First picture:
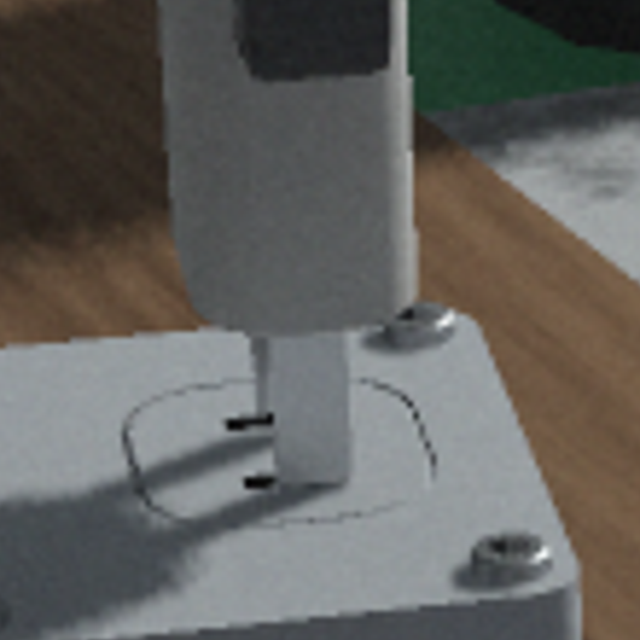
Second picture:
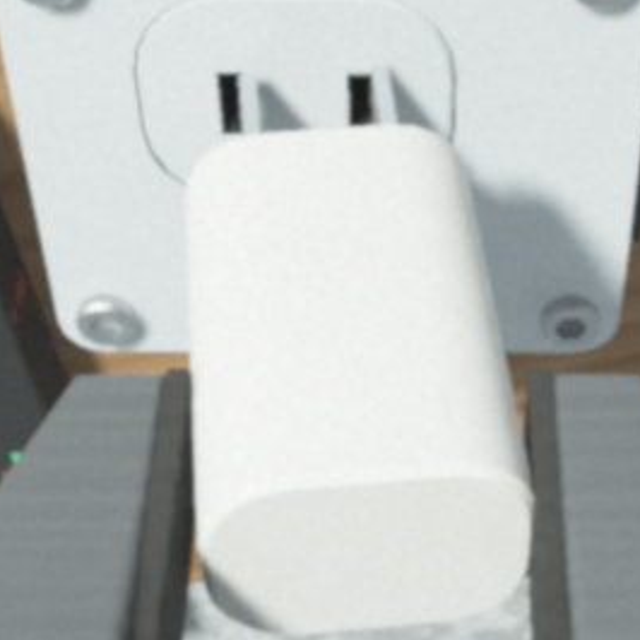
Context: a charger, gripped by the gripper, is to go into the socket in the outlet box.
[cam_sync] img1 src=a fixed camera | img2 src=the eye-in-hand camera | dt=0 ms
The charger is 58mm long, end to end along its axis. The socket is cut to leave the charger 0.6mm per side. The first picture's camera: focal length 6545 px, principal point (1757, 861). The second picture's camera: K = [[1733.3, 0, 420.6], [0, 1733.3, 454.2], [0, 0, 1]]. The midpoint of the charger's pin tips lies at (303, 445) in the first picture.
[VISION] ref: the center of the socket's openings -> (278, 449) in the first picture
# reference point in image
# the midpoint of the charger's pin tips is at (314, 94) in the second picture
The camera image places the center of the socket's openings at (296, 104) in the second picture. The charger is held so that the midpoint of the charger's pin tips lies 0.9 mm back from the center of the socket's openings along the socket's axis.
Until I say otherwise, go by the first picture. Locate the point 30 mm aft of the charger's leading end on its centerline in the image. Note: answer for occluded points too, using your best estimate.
(288, 134)
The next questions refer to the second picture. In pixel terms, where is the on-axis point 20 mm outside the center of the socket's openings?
(286, 238)
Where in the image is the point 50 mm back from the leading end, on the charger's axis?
(360, 476)
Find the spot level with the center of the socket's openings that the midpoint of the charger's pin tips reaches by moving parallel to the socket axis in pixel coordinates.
(314, 88)
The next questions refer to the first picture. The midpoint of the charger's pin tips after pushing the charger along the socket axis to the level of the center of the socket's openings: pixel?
(304, 455)
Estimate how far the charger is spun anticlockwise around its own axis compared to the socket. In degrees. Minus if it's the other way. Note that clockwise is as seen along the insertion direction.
+0.2
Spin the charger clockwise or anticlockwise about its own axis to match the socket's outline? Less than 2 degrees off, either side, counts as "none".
none
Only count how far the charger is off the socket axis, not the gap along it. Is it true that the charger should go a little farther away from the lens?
Yes
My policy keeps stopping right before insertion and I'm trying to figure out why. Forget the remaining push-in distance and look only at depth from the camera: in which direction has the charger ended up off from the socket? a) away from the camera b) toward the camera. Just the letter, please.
b
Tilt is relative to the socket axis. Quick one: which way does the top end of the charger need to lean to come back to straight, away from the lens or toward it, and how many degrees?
Away from the lens, 6.4°
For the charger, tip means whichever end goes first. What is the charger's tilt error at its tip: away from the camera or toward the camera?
The tip is off by 6.4° away from the camera.
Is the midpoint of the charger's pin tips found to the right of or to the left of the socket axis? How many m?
right, 0.0021 m
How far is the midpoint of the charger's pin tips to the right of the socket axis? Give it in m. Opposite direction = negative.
+0.0021
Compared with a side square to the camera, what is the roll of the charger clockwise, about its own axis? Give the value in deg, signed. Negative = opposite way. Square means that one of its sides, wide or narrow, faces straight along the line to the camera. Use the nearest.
-6.8
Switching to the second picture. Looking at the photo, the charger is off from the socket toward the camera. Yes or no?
Yes
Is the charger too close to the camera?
Yes.
